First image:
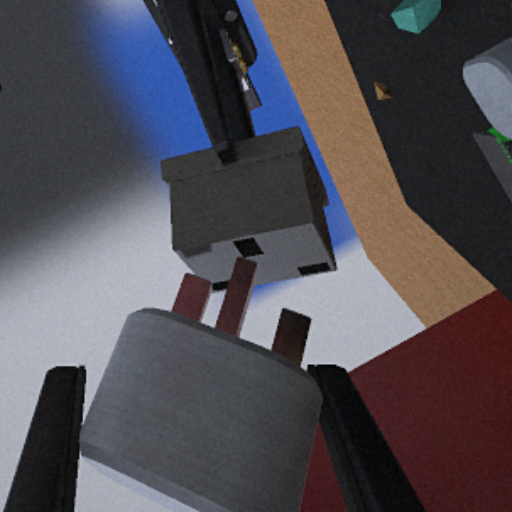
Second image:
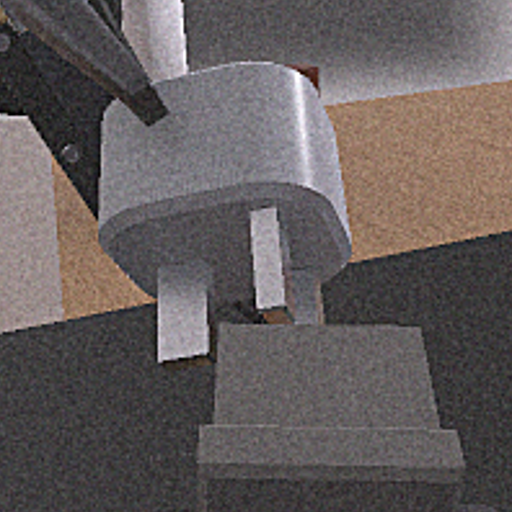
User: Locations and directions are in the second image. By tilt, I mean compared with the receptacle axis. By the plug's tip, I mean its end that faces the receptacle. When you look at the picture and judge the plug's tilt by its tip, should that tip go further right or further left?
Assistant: The tip should go further left.

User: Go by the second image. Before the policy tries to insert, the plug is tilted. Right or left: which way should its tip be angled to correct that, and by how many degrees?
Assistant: Left, 4 degrees

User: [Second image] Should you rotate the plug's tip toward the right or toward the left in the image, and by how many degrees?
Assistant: Toward the left, 4°

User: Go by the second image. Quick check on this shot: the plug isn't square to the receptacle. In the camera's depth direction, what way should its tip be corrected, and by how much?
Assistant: Toward the camera, 23°

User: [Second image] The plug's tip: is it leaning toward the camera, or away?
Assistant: away

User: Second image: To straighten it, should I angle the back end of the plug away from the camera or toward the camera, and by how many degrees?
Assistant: Away from the camera, 23 degrees

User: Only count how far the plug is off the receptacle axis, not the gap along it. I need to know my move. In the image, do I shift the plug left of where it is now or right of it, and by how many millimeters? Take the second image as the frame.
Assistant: Right of it, 11.3 mm
